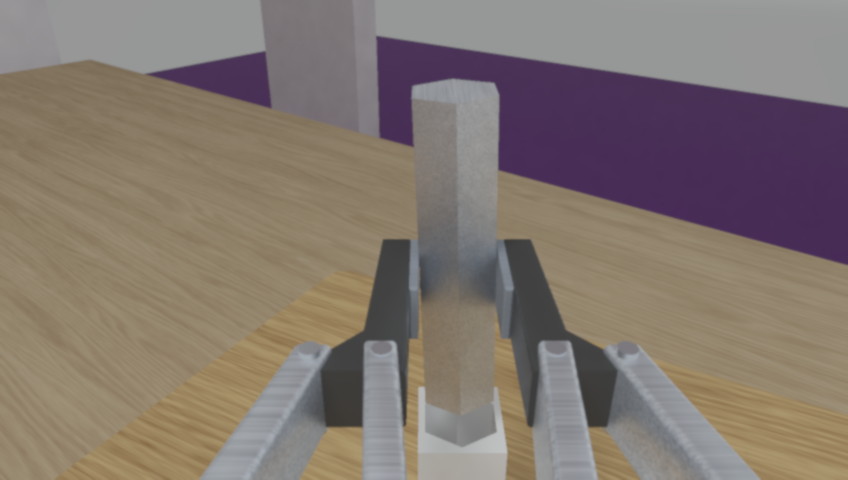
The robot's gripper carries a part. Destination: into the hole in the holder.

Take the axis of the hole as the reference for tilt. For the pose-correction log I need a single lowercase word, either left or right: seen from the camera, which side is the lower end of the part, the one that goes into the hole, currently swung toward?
right

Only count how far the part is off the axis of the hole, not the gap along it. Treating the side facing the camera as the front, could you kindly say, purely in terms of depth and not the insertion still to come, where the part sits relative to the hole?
Behind it

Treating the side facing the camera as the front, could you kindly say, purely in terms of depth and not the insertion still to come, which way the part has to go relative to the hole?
Toward the front

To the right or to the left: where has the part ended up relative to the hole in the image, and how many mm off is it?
To the left, 0.8 mm
